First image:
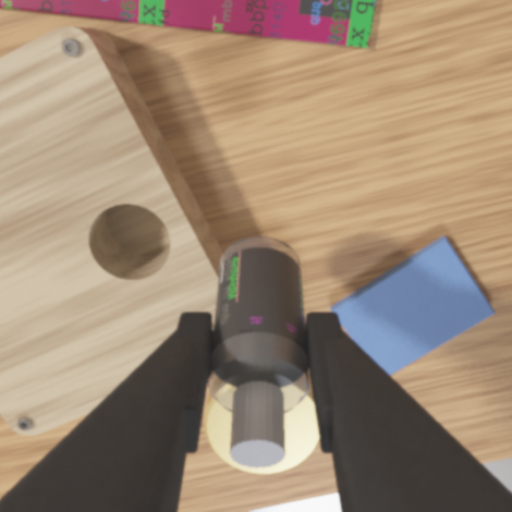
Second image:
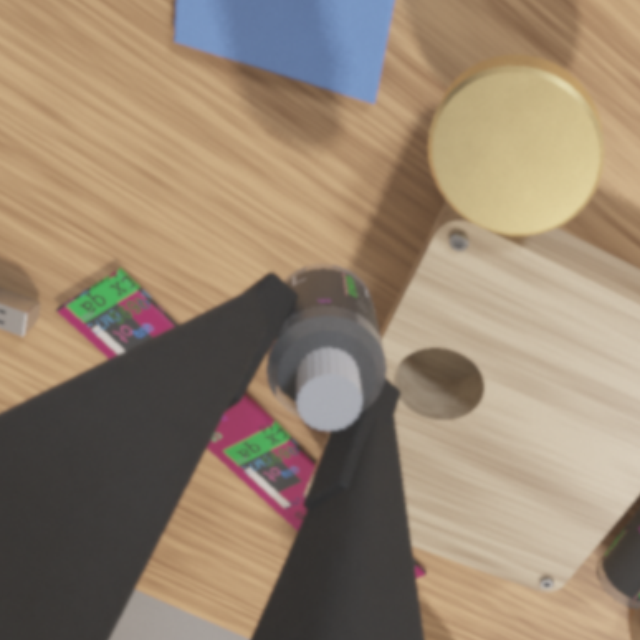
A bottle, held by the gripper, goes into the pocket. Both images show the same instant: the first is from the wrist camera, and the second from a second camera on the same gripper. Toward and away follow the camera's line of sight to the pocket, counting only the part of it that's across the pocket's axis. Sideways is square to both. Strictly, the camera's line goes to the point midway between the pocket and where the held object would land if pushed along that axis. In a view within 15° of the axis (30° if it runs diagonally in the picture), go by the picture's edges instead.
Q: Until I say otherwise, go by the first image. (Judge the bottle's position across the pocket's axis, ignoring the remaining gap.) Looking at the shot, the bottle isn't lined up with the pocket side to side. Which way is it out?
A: Right
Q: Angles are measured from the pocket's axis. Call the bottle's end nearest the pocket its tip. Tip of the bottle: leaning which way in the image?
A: Left
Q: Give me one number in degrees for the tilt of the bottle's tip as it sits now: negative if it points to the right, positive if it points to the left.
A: +5.6°
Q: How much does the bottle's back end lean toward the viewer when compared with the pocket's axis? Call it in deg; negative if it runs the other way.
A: -19.9
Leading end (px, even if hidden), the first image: [260, 261]
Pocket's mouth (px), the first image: [129, 242]
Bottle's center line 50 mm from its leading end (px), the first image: [257, 448]
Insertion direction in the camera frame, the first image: [0.00, -0.29, 0.96]
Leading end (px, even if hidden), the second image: [323, 306]
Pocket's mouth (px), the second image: [439, 385]
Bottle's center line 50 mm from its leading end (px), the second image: [329, 399]
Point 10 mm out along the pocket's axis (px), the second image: [433, 409]
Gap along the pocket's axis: 11.6 mm
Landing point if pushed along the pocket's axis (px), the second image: [336, 281]
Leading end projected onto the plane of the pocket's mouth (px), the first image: [260, 244]
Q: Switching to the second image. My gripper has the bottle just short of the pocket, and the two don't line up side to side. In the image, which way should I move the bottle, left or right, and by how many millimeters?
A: Right, 31.3 mm
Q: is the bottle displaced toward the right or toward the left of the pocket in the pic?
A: toward the left
